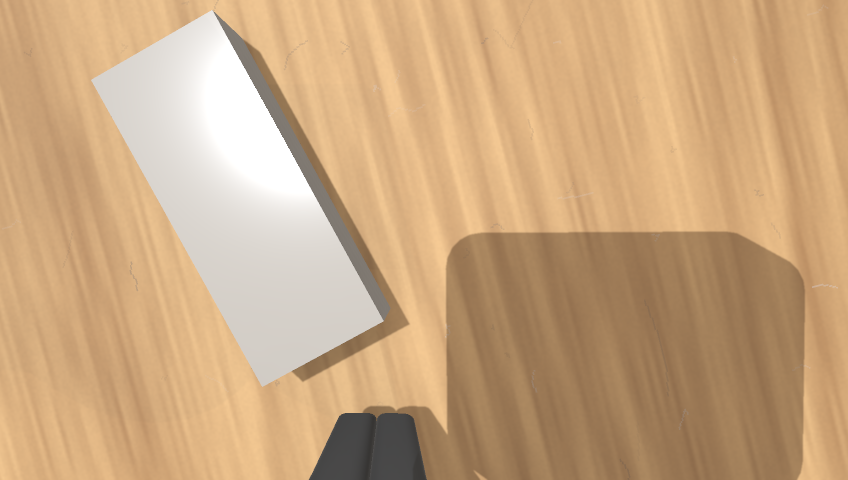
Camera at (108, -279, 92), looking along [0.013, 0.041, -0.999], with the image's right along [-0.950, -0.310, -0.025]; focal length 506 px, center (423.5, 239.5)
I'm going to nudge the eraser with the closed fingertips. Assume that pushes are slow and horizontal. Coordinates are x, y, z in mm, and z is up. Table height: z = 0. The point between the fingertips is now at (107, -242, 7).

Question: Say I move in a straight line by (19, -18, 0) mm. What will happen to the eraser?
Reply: It slides along with almost no turn.
